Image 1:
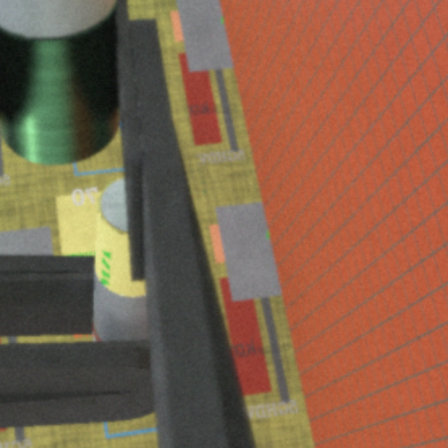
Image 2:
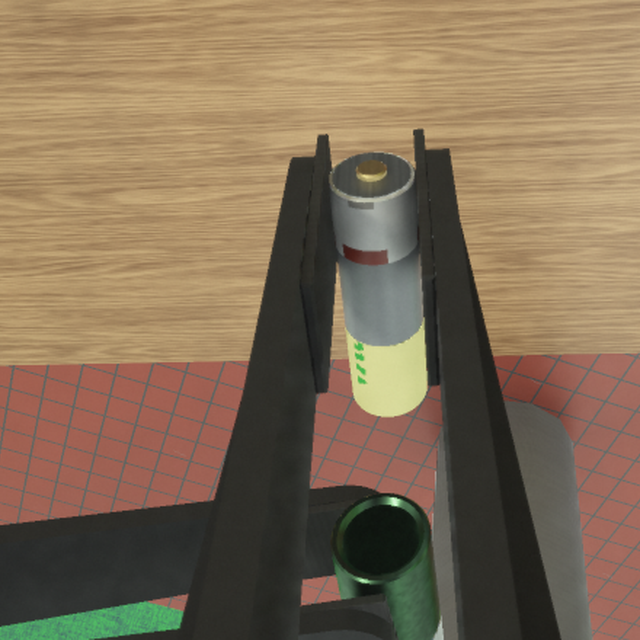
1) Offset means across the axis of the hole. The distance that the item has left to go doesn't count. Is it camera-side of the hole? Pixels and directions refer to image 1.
No.

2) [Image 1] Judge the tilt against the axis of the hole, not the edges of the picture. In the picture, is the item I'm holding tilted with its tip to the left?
No

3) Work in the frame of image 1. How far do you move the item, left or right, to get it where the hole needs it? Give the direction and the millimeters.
12.4 mm left

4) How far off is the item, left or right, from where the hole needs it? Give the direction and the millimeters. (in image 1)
12.4 mm right

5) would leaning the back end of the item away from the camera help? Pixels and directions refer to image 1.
no

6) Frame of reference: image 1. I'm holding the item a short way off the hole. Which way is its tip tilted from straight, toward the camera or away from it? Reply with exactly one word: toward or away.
toward
